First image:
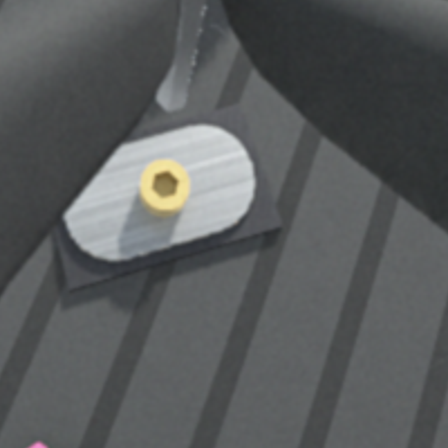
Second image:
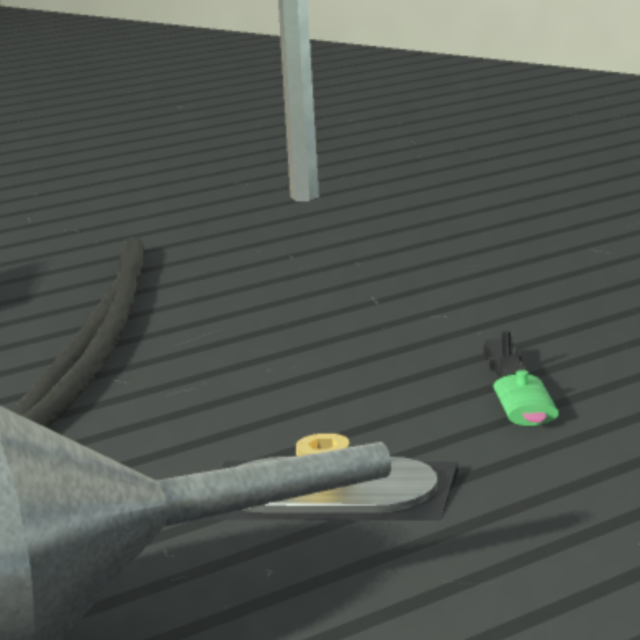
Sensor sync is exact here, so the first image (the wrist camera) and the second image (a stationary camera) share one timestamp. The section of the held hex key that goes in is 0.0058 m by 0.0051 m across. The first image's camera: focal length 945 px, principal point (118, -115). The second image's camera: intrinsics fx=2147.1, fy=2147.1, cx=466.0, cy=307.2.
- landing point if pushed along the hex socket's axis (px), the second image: (323, 450)
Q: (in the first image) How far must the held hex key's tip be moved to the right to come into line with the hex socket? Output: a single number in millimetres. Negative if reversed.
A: 1.7
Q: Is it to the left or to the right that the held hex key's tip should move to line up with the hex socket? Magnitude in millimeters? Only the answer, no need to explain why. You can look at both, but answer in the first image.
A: 1.7 mm right
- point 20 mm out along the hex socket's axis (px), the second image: (316, 356)
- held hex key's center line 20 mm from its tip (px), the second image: (298, 102)
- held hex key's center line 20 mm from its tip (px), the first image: (177, 59)
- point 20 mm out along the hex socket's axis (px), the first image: (170, 163)
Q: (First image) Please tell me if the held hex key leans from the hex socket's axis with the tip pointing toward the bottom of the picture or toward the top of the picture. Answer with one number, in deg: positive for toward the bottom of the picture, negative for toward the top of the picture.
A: 0
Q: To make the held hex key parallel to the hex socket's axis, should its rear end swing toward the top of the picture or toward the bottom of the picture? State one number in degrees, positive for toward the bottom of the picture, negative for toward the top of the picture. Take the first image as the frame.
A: 0
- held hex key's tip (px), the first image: (171, 96)
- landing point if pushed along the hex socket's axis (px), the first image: (157, 170)
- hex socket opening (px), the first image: (165, 184)
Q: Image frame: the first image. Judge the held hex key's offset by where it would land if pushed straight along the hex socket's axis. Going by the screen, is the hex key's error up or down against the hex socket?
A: The error is up on the screen.
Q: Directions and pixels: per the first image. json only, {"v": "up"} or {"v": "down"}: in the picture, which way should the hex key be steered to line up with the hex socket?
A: {"v": "down"}
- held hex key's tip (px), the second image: (304, 198)
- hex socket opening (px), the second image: (322, 443)
